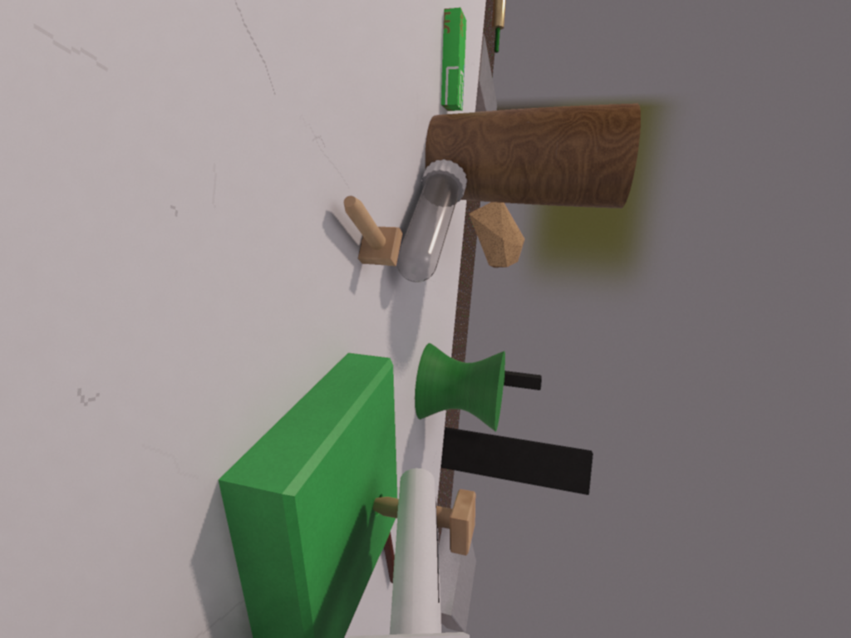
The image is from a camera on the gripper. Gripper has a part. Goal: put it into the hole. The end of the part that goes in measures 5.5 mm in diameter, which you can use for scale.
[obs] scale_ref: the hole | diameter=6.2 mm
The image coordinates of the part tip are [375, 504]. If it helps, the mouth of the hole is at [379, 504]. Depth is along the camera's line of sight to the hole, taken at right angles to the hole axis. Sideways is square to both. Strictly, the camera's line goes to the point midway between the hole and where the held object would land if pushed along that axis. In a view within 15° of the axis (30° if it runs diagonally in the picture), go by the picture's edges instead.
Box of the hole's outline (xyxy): [375, 494, 382, 515]
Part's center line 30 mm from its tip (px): [471, 522]
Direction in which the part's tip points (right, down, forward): [-0.96, -0.07, 0.27]
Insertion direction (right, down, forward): [-0.96, -0.09, 0.25]
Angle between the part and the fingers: 74°

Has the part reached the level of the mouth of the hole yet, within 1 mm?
Yes
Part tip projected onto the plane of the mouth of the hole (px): [374, 504]
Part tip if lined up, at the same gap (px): [379, 505]
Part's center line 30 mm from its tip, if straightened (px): [471, 524]

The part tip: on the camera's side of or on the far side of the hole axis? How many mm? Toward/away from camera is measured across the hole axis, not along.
Camera's side, 4.9 mm

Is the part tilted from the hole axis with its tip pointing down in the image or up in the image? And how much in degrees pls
Down, 1°
